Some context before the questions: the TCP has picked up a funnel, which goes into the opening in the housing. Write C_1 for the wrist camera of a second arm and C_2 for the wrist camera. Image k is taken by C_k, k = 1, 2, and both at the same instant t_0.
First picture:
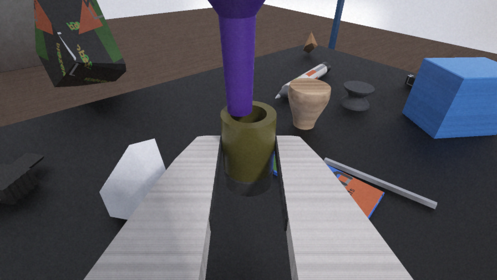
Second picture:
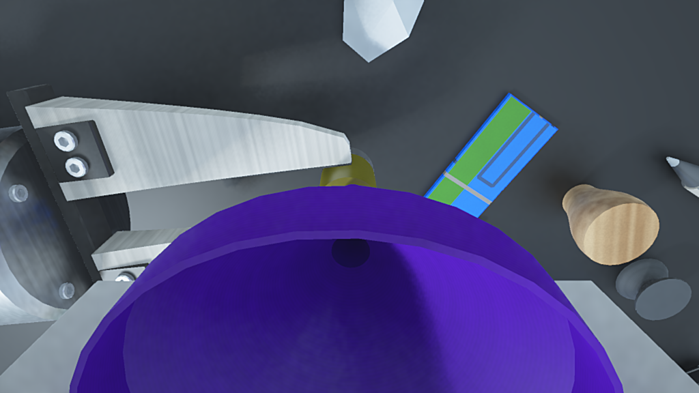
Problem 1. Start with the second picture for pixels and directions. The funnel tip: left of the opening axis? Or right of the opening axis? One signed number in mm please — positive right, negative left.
1.4
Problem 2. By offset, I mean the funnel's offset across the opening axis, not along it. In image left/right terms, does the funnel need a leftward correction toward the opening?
Yes
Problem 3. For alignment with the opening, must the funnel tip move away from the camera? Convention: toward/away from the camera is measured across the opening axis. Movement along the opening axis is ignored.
yes
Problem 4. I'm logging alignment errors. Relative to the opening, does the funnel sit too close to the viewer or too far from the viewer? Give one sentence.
It sits too close to the viewer.
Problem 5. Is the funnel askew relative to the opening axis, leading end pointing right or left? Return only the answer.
right
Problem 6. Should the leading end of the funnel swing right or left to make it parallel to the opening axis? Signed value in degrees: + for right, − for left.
-1.6
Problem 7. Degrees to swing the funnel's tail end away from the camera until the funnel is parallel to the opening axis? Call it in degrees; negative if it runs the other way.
0.1
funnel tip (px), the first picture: (239, 110)
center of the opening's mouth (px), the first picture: (248, 113)
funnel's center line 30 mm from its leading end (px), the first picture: (237, 13)
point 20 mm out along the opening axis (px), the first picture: (248, 52)
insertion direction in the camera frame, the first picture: [0.00, 0.82, 0.57]
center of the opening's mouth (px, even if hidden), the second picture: (348, 206)
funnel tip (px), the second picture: (352, 197)
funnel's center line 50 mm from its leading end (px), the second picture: (348, 311)
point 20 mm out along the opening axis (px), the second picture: (348, 240)
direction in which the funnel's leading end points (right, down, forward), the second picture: [0.03, -0.41, 0.91]
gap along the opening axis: 0.3 mm
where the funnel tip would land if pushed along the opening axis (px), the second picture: (352, 196)
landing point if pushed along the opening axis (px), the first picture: (239, 110)
